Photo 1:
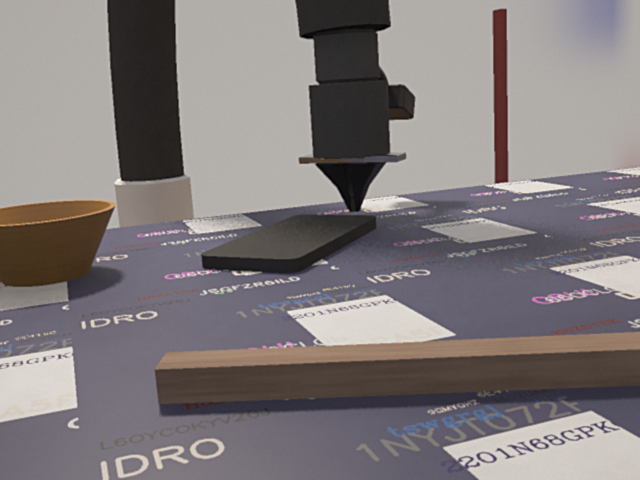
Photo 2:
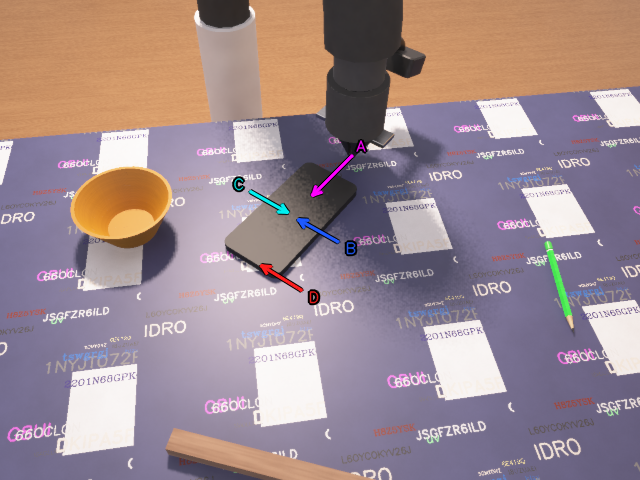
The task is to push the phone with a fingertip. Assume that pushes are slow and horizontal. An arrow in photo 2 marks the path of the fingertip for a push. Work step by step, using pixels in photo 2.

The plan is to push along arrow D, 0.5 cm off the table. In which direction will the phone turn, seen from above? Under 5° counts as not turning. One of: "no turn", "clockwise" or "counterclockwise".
Center of mass: (293, 216)
Path: (301, 290) to (261, 265)
Looking along the push, its line passes 7.3 cm left of the center of mass.
Pushing on the left turns it clockwise.
Answer: clockwise
